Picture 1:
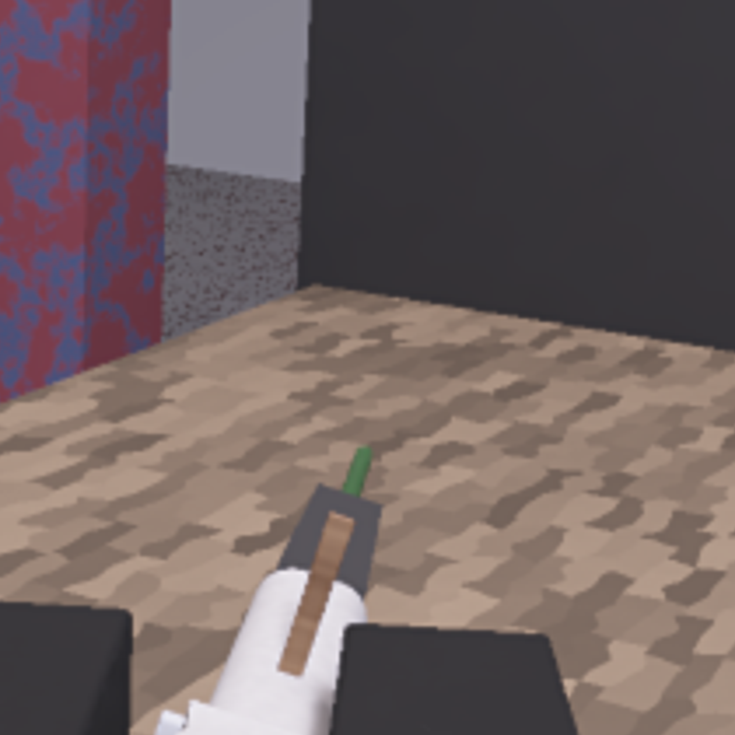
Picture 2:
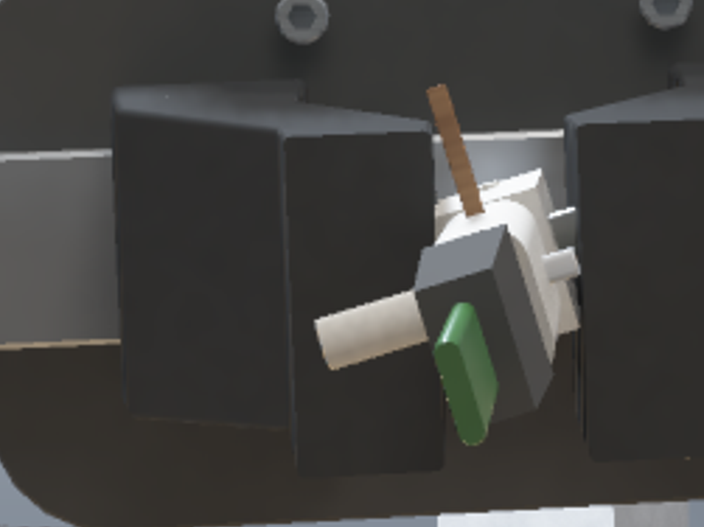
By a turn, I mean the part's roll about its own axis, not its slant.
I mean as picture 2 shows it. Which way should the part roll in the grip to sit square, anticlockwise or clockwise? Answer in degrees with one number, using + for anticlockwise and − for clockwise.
-14.8
